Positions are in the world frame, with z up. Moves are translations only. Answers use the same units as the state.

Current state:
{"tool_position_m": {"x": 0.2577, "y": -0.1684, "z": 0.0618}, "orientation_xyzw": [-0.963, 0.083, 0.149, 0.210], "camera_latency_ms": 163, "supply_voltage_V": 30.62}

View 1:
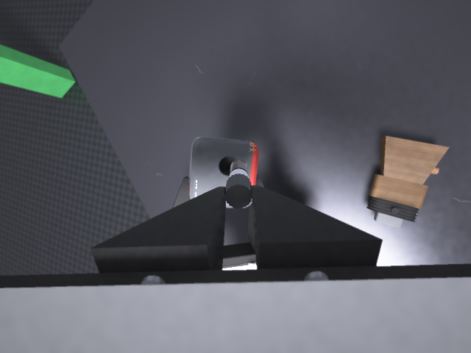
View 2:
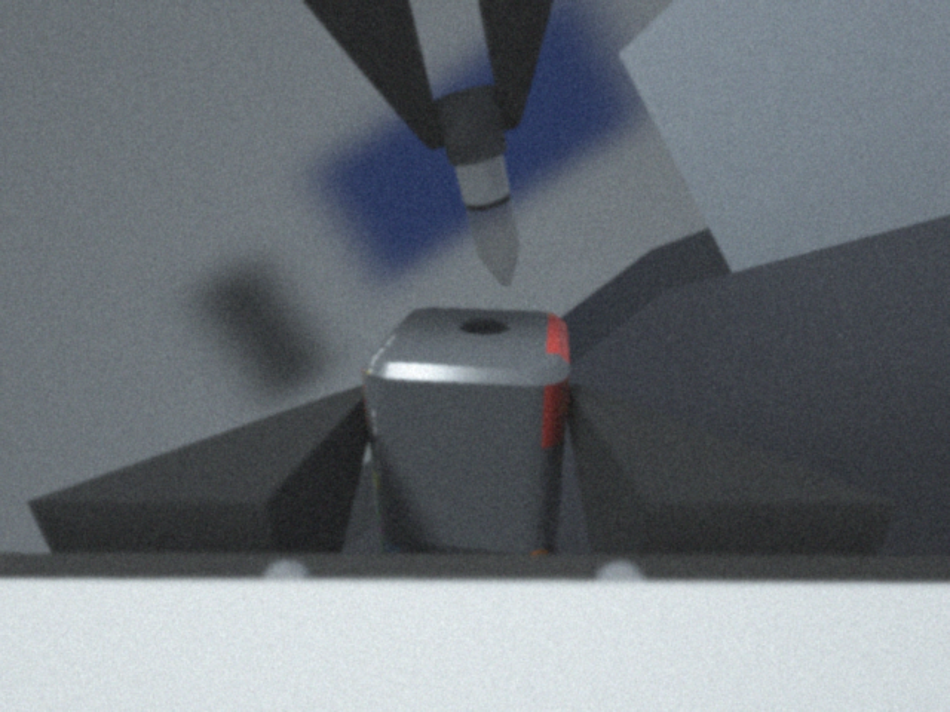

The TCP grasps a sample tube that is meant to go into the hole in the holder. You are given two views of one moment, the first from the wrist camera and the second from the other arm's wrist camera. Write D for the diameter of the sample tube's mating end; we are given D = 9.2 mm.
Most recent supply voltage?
30.62 V
